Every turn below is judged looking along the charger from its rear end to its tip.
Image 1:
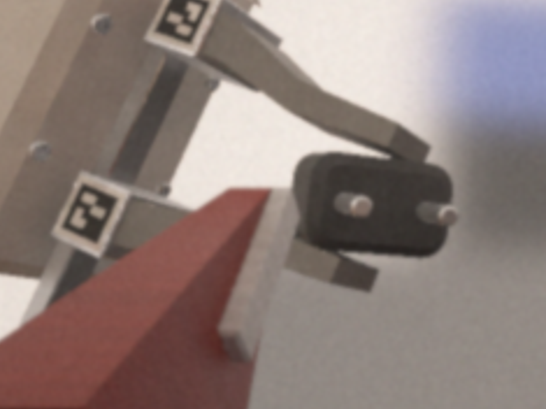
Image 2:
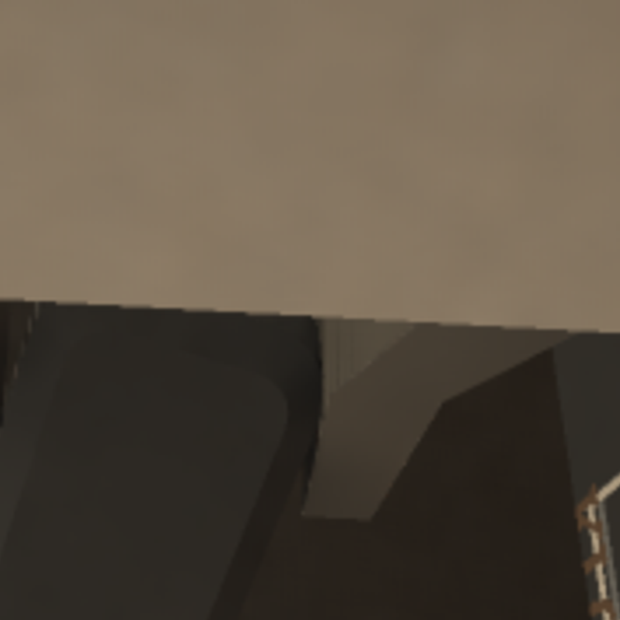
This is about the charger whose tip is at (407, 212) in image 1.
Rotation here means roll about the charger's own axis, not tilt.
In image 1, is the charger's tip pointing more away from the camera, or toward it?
toward
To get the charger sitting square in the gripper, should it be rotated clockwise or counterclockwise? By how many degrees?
counterclockwise, 16 deg
